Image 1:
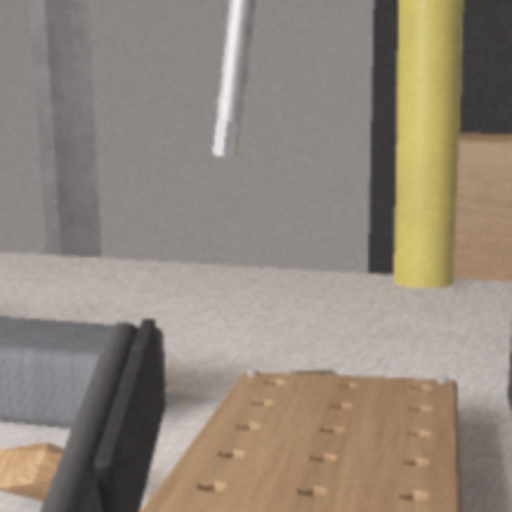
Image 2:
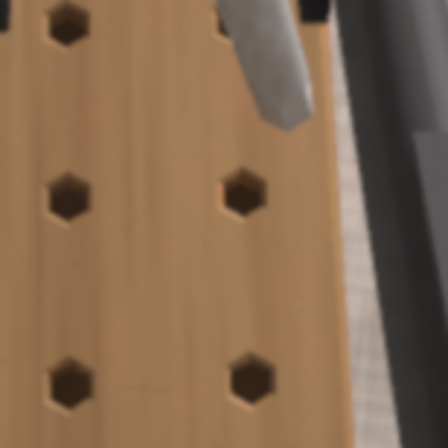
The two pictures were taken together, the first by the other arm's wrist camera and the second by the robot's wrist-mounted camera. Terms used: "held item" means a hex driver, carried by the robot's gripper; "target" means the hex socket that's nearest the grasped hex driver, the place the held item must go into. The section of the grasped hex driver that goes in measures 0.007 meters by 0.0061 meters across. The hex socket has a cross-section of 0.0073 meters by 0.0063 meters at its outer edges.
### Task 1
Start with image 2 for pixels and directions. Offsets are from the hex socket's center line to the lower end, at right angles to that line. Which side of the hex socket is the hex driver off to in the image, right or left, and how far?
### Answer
Right, 2.1 mm
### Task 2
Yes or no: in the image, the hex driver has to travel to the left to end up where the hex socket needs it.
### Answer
Yes
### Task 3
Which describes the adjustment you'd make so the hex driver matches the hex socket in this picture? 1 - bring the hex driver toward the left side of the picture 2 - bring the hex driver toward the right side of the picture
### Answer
1
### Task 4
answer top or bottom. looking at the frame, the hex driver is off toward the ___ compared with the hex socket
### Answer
bottom
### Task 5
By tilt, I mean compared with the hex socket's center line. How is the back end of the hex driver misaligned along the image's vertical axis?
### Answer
Tilted up
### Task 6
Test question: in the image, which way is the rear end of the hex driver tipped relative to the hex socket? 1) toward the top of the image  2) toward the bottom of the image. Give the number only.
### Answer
1
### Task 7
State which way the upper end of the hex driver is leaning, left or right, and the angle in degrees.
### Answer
Left, 9 degrees
